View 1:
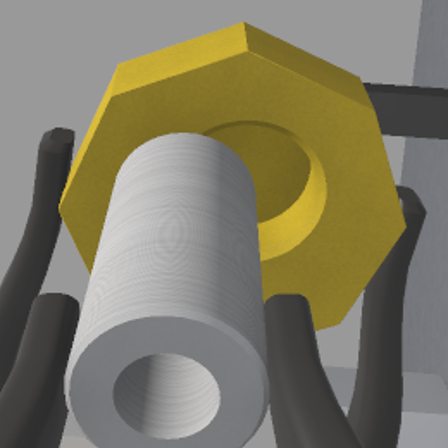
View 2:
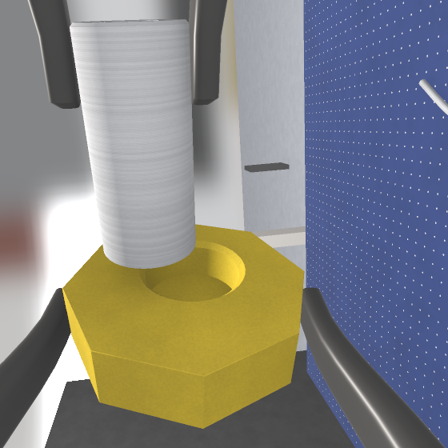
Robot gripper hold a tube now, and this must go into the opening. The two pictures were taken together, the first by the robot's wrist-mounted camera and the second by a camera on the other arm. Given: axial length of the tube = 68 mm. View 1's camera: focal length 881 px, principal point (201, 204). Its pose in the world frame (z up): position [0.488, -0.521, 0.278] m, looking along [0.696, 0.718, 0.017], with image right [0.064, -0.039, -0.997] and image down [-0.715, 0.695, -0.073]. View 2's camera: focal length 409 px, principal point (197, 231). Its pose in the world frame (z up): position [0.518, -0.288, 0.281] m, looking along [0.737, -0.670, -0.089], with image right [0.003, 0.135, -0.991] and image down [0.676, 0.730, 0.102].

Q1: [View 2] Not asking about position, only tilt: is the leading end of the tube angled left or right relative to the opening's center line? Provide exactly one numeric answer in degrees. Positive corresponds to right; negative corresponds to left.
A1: 2
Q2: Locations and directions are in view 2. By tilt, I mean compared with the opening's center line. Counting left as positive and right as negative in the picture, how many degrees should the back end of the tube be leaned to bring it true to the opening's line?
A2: -2°
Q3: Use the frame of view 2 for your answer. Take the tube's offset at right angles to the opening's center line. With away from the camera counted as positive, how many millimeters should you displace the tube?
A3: -2.2 mm
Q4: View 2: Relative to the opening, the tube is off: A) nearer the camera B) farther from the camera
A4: B
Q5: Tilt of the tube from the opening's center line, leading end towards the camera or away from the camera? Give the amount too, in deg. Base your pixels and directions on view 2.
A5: Towards, 2 degrees
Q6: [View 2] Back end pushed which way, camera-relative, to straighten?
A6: Toward the camera.
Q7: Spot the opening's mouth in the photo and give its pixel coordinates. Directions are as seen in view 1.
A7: (246, 194)
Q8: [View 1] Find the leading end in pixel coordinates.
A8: (184, 199)
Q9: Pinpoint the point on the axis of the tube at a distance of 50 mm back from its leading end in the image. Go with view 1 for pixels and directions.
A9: (172, 328)
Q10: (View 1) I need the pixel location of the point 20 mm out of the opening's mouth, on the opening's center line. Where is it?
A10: (250, 238)
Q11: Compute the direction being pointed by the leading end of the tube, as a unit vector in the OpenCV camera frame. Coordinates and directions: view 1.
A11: [0.02, -0.45, 0.89]
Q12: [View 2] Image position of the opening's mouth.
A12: (192, 267)
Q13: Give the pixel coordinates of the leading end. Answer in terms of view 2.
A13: (150, 243)
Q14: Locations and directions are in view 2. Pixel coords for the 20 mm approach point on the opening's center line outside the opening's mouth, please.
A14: (192, 217)
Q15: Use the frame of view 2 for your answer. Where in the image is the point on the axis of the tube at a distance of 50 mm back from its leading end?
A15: (136, 92)
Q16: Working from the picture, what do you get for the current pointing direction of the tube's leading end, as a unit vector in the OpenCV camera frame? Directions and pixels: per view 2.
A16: [0.02, 0.88, 0.47]
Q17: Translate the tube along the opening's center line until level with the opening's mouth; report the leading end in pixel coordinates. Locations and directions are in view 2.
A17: (151, 265)
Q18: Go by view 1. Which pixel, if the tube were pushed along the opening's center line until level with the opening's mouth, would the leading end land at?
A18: (185, 180)
